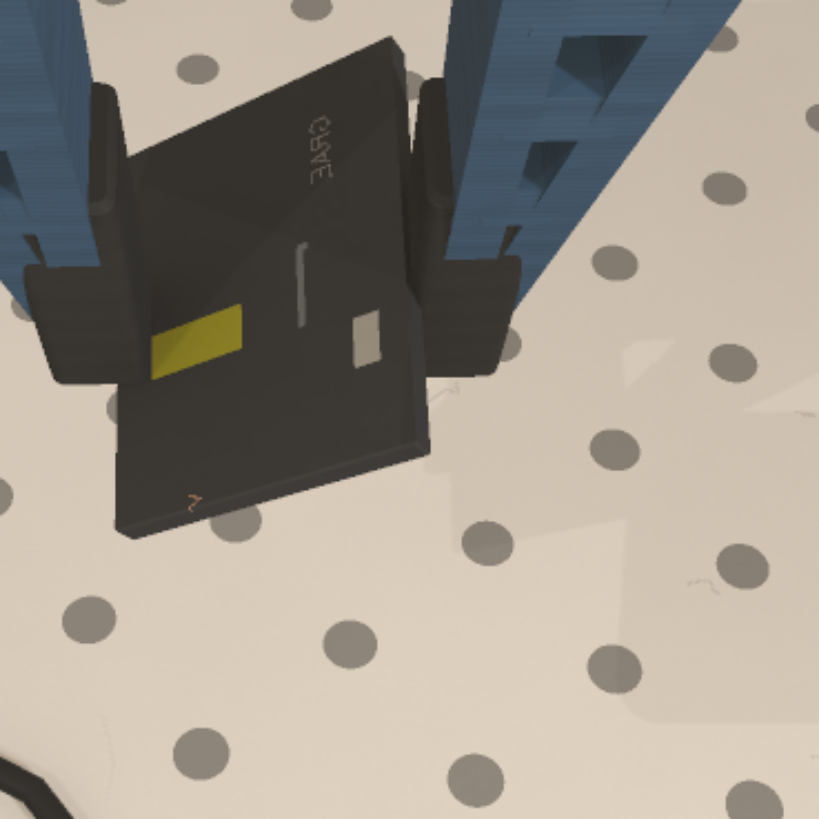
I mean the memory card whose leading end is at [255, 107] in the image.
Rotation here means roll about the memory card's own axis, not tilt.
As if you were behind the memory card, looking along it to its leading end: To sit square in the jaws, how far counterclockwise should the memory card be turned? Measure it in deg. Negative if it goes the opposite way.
-32
